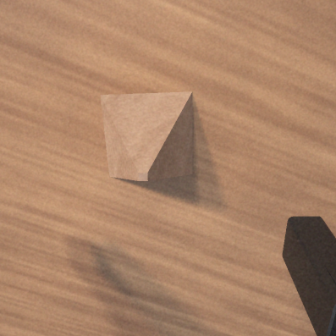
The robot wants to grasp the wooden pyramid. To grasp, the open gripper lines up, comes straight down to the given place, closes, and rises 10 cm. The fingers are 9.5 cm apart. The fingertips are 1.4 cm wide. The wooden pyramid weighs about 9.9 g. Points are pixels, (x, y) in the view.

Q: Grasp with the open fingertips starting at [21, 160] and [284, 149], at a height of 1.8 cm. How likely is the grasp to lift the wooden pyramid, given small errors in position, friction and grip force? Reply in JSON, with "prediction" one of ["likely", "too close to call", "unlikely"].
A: {"prediction": "likely"}
